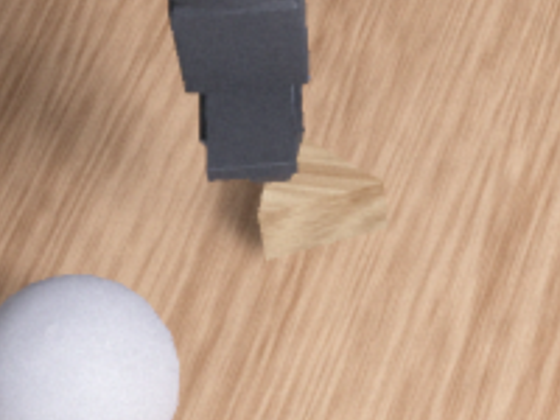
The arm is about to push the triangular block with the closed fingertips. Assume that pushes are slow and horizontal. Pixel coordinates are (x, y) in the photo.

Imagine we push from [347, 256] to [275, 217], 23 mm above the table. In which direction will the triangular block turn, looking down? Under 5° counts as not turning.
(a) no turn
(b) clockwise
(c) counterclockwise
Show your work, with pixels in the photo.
In the photo, it goes mostly left.
The center of mass is at [310, 196]. Projected to the push's height, it's at [308, 183].
The push's line passes below the center of mass.
Pushing left, below the center of mass, turns it clockwise.
Answer: b
